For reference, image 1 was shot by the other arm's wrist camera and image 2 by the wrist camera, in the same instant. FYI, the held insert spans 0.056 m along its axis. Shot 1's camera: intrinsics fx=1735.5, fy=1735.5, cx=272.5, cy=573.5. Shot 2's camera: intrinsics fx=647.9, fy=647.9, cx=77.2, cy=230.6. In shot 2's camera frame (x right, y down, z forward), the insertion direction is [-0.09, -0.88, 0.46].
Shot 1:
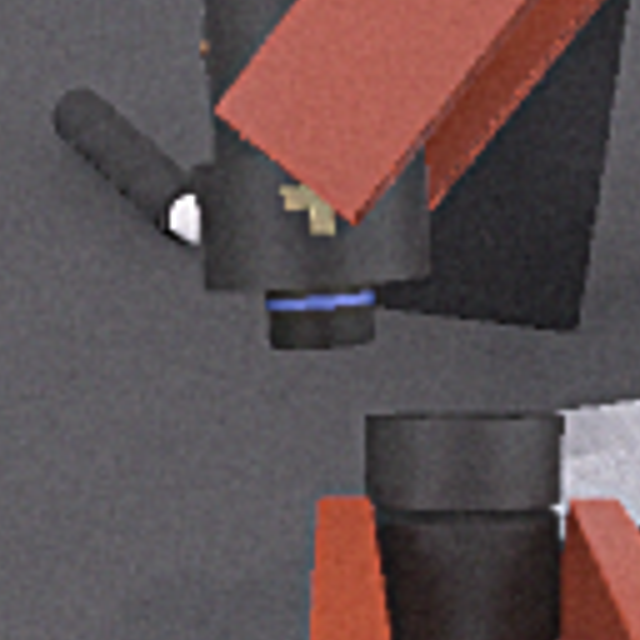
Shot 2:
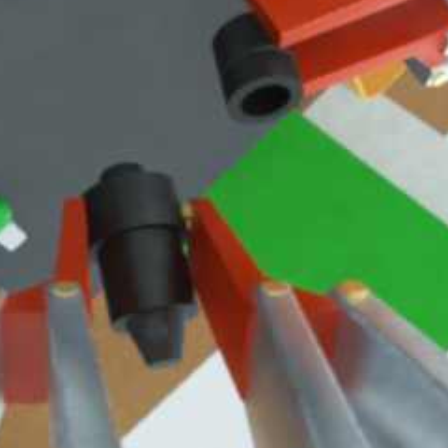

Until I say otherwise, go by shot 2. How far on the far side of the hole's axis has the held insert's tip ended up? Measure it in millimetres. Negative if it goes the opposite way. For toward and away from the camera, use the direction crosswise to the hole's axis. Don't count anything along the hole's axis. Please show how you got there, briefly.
Shot 2: leading end at (121, 173), hole at (265, 101)
Shot 1: leading end at (322, 345), hole at (463, 415)
Let g be the gap along the axis, d the offset away from shot 2's camera, and s the offset to the right in shot 2
s ≈ -42.1 mm
In shot 2 it looks 7.4 mm out along the axis: 0.82 g + 0.57 d + 0.08 s = 7.4
In shot 1 it looks -17.5 mm across the axis (right is positive): -0.98 d + 0.22 s = -17.5
Solving: g = 7.3 mm, d = 8.4 mm
Answer: 8.4
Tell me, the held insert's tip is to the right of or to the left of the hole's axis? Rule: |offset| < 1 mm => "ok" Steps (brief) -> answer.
Leading end at (121, 173), hole at (265, 101)
Gap along the axis ≈ 7.3 mm
Pushed straight in, it lands at (118, 152)
Its miss has a component of 153.8 px to the left
Scale that way ≈ 3.65 px/mm
Offset = 153.8 / 3.65 = 42.1 mm
Answer: Left
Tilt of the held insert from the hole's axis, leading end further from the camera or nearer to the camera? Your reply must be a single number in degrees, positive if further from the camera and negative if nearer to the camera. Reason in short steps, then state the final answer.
Leading end at (121, 173)
50 mm back along its center line: (160, 342)
If it were straight, that would be at (145, 342)
The difference has a component of 4.6 px further from the camera
At about 1.27 px/mm, that's 4.6 / 1.27 = 3.6 mm
Its tail end leans asin(3.6 / 50) = 4° that way, so its leading end points nearer to the camera
Answer: -4
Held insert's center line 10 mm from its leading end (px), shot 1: (316, 264)
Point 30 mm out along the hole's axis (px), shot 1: (463, 114)
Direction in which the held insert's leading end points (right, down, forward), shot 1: [0.08, 0.98, 0.20]
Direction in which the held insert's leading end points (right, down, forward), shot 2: [-0.17, -0.90, 0.41]
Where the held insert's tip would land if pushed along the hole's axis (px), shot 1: (322, 404)
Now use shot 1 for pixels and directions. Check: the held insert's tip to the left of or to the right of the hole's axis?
Left
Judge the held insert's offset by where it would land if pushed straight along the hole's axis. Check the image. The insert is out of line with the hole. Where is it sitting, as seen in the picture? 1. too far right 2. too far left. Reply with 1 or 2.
2
